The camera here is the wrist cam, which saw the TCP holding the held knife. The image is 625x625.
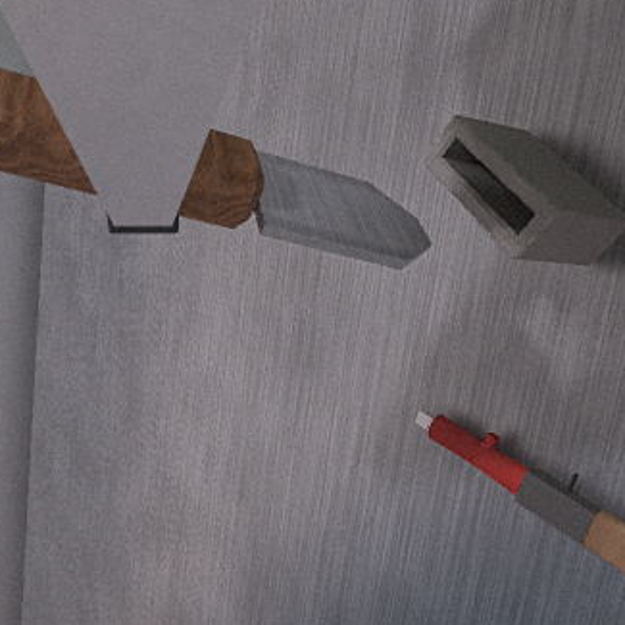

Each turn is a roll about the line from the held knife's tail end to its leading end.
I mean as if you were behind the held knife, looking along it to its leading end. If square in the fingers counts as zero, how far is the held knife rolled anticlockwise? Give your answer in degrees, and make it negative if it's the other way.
9
